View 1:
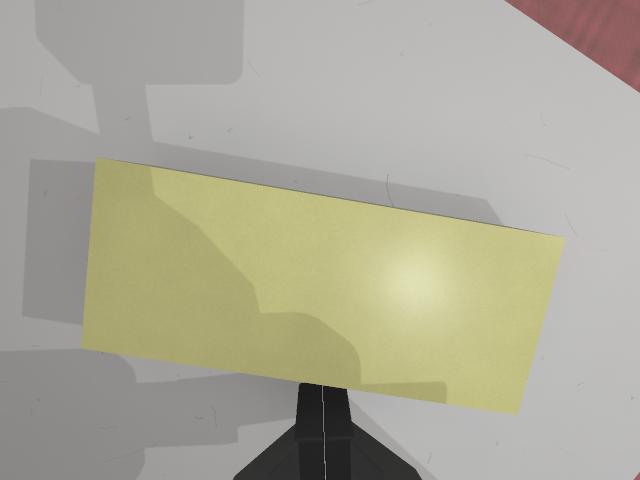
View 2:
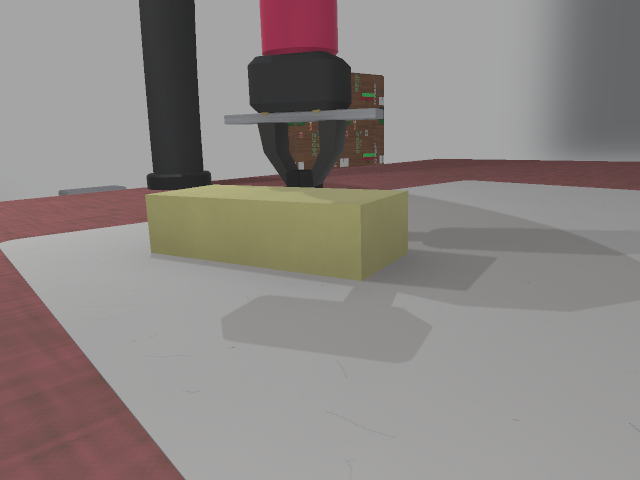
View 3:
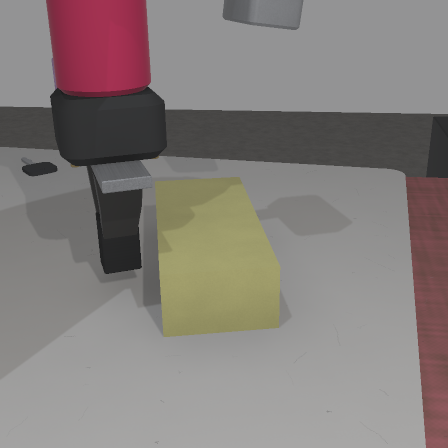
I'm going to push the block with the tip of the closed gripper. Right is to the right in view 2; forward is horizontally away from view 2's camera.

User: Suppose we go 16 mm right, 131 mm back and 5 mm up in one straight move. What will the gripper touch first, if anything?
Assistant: The block
